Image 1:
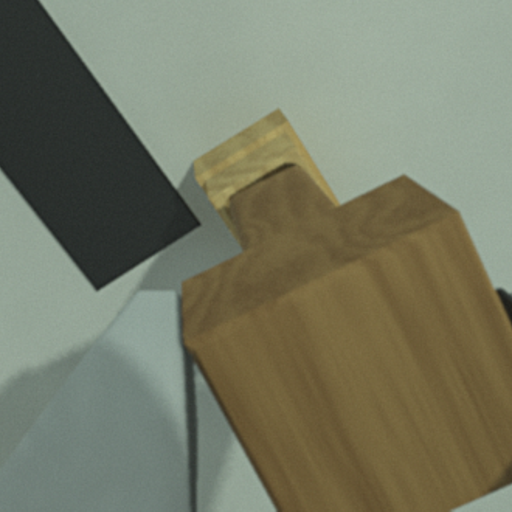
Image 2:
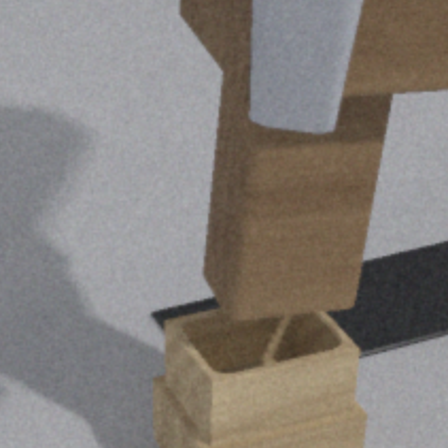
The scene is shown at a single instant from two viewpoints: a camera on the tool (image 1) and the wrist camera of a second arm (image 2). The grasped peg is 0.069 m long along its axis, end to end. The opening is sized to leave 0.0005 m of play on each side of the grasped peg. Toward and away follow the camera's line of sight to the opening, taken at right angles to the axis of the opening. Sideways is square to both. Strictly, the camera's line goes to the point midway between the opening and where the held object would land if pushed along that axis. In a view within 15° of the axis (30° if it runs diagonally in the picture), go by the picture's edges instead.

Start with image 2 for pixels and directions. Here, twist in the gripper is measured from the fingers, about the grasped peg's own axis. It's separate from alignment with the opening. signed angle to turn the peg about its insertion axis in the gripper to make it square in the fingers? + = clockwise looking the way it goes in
+27°
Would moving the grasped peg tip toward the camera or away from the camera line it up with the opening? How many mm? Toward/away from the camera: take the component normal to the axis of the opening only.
Toward, 1.0 mm
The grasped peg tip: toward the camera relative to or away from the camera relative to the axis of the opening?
Away
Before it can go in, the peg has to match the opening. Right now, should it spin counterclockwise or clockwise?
counterclockwise
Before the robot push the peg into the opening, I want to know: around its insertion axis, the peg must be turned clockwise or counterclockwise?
Counterclockwise
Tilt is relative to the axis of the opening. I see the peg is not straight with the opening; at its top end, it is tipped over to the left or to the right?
It is tipped to the right.
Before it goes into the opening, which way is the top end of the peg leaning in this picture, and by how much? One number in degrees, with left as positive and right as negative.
-4°
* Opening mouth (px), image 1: (286, 226)
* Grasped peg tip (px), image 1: (288, 231)
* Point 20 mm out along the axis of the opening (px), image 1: (301, 262)
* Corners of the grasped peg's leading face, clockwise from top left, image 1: (224, 199), (301, 161), (351, 262), (275, 298)
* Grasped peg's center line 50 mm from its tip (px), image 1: (344, 335)
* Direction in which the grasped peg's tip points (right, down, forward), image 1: [0.00, -0.18, 0.98]
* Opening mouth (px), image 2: (260, 333)
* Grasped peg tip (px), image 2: (277, 287)
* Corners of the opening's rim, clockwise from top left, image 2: (177, 322), (299, 294), (346, 344), (217, 375)
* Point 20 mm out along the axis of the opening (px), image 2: (264, 245)
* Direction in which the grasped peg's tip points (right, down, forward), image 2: [-0.05, 0.80, 0.60]
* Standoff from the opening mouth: 10.1 mm
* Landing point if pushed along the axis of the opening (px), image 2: (275, 331)
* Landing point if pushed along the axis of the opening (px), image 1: (281, 215)
